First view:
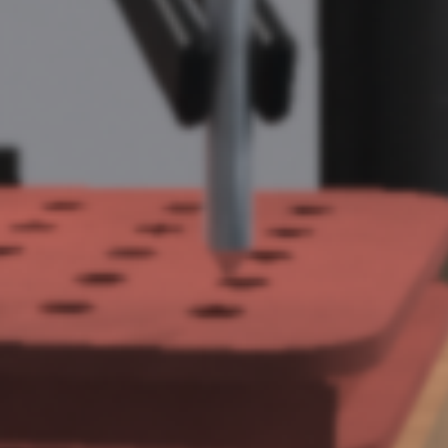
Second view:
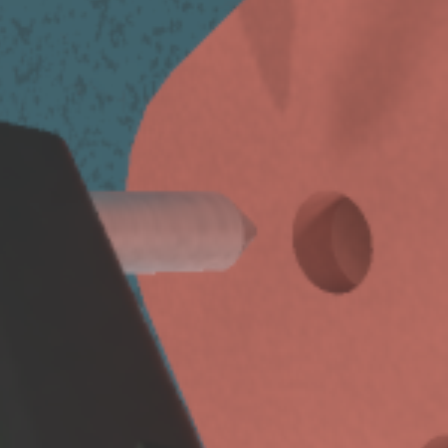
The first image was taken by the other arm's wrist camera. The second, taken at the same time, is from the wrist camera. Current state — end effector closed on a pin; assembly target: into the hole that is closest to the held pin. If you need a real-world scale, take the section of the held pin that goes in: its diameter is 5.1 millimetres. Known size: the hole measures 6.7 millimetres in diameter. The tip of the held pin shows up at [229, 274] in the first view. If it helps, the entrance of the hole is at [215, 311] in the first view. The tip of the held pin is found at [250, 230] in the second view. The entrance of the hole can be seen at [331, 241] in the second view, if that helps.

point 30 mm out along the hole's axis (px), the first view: [213, 32]
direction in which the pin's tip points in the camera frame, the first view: [0.03, 0.97, 0.23]
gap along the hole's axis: 4 mm
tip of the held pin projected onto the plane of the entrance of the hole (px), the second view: [300, 229]
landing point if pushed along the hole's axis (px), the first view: [229, 315]
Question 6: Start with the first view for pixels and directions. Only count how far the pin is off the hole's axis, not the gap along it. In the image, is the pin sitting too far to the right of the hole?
Yes
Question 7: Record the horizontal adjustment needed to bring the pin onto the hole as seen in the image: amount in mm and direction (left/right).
1 mm left
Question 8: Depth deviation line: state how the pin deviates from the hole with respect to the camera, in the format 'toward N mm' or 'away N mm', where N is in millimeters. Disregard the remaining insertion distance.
toward 2 mm
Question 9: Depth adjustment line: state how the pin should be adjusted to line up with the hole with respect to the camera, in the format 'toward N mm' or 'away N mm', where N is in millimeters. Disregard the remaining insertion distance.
away 2 mm
